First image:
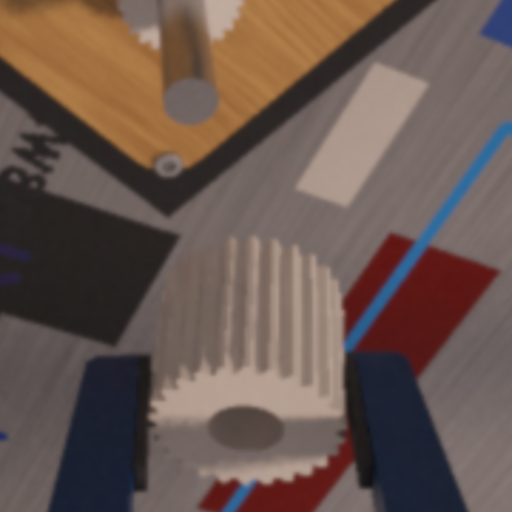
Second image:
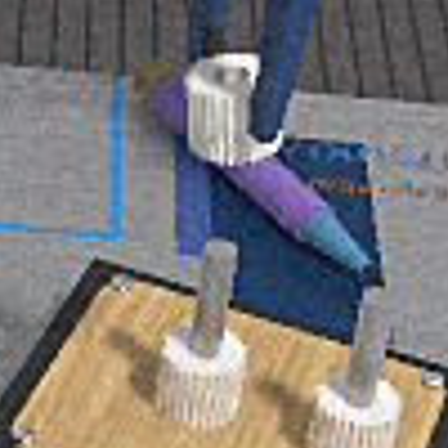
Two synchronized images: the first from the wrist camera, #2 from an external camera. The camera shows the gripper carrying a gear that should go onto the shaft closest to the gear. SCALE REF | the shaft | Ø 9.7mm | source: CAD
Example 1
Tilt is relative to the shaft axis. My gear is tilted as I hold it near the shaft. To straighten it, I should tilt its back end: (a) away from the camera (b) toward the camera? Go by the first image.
b
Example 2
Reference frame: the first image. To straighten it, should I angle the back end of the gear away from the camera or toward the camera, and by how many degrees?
Toward the camera, 6 degrees
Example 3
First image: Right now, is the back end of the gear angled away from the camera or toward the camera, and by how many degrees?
Away from the camera, 6 degrees
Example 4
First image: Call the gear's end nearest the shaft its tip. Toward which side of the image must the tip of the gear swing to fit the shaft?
Left
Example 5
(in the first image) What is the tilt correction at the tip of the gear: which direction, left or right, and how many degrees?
Left, 8°
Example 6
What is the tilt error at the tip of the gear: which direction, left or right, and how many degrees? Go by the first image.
Right, 8°
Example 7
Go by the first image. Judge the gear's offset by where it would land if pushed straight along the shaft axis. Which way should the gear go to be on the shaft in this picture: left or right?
left
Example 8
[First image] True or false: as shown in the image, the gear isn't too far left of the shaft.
True
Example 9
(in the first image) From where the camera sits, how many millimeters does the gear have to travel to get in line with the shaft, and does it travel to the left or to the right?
5.7 mm, to the left
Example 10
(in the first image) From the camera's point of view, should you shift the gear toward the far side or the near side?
The near side
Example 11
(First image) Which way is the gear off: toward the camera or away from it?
Away from the camera, 5.7 mm.
